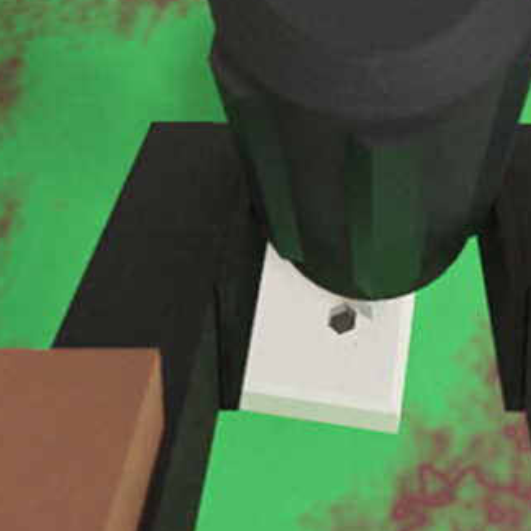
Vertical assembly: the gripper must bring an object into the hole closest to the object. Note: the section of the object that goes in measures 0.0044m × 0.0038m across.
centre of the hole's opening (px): (341, 318)
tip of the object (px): (372, 305)
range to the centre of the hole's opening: 17.2 cm
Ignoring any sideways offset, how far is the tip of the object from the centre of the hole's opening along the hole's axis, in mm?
Unclear from nearly end-on: probably 0 to 14 mm. A look from the side would settle it.
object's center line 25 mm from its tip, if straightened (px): (369, 259)
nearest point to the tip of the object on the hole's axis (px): (341, 314)
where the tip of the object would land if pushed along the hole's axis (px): (372, 309)
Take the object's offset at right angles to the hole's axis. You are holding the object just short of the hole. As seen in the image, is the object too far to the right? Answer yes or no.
Yes
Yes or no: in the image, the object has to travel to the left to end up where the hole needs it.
Yes
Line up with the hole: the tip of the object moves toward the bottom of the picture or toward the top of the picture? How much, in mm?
down, 1 mm
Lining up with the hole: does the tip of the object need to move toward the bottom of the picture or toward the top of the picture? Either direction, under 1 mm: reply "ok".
down
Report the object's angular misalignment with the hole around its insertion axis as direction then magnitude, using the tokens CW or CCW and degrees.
CCW 8
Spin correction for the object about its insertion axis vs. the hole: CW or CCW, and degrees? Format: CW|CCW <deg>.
CW 8
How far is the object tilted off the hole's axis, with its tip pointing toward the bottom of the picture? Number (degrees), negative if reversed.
-1
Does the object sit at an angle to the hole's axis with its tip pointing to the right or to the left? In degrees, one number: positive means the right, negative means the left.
-1
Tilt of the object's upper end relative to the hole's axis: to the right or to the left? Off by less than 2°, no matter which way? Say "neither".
neither
